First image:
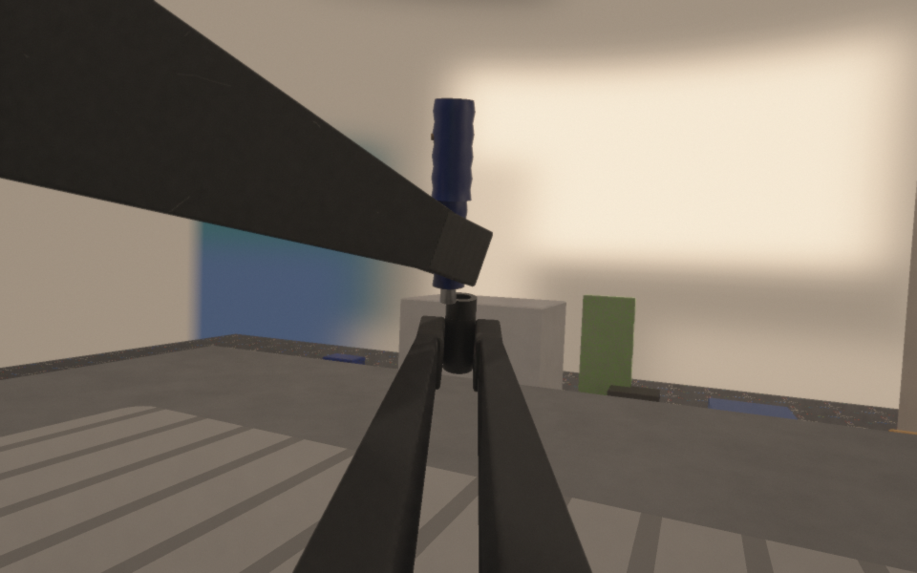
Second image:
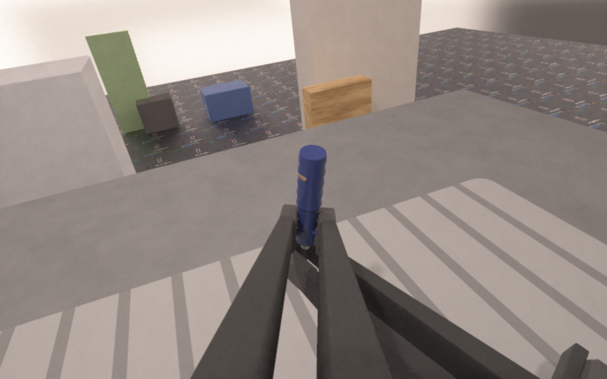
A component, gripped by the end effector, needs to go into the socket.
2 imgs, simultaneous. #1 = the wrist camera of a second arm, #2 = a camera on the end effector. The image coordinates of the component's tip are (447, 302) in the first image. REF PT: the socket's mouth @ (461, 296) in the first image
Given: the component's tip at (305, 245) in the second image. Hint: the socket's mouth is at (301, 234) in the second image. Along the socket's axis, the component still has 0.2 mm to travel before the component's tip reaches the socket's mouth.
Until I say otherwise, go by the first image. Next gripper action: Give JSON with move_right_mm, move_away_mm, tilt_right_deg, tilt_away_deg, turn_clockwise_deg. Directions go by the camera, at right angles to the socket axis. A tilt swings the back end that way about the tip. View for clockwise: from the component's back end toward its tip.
{"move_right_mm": 4.1, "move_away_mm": 7.1, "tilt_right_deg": 1, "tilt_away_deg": -1, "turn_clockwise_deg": 0}

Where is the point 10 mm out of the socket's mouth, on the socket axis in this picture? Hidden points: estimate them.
(463, 265)

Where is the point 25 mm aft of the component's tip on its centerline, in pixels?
(450, 218)

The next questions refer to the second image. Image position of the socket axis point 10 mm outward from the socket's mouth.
(302, 220)

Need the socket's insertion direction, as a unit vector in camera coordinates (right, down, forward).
[-0.08, 0.76, 0.65]

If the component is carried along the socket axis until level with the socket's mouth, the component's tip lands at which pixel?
(305, 246)

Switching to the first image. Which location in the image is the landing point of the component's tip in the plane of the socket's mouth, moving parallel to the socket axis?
(447, 302)
